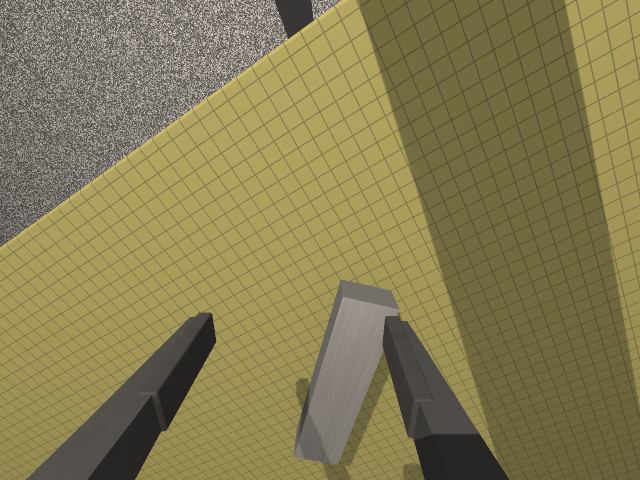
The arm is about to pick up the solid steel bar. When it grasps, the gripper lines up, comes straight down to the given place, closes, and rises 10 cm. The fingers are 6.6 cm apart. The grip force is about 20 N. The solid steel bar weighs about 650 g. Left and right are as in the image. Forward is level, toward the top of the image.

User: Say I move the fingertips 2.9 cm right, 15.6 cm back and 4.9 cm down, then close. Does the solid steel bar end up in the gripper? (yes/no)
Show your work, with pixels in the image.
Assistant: Open fingertips: [305, 457] and [393, 460]
Their height above the table: 0.9 cm
Way in: clear.
Between the pads: nothing. They close 0.5 cm to the side of it.
Answer: no
